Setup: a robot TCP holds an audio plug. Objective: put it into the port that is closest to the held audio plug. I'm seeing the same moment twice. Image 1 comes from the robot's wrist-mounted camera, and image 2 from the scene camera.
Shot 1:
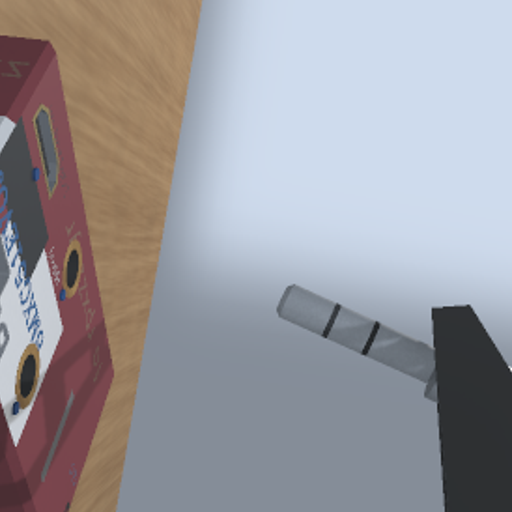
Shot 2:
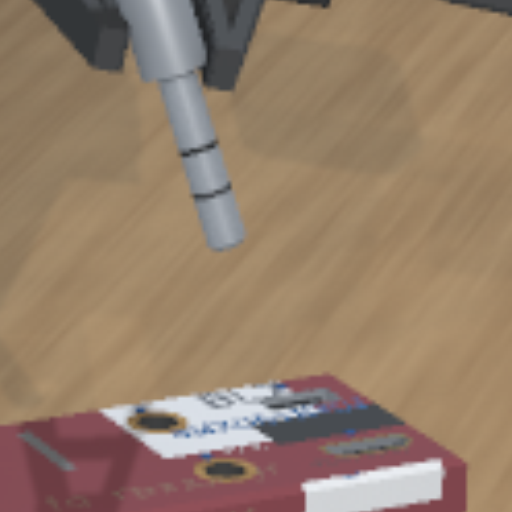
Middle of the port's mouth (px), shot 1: [72, 268]
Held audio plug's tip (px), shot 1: [281, 298]
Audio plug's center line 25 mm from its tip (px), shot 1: [411, 356]
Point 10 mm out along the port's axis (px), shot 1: [129, 274]
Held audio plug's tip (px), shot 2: [228, 246]
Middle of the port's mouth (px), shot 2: [225, 470]
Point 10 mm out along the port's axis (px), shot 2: [227, 411]
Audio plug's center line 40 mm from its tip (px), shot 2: [156, 9]
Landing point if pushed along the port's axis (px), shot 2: [221, 464]
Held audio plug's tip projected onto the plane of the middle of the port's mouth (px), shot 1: [67, 276]
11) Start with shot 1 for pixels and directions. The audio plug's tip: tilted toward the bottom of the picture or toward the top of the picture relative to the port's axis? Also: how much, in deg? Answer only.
Up, 18.6°
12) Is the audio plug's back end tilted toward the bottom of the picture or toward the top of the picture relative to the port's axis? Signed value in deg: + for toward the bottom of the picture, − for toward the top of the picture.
+18.6
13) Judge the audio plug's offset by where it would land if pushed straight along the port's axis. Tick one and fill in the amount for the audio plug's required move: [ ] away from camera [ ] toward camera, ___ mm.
Away from camera, 2.1 mm
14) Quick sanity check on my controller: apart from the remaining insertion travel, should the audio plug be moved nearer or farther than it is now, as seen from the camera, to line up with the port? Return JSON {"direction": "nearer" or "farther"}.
{"direction": "farther"}
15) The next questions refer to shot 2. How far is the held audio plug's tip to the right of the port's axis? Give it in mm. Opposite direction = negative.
-0.6
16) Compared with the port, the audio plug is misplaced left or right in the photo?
Left
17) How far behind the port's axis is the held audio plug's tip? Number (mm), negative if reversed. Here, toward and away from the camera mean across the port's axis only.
+2.4
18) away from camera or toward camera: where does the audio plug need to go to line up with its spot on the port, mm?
toward camera, 2.4 mm
